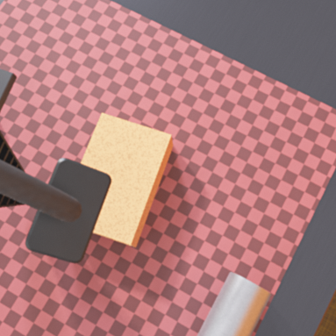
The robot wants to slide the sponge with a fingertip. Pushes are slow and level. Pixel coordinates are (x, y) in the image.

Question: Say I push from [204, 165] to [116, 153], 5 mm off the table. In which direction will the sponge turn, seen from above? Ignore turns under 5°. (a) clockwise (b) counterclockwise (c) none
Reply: b
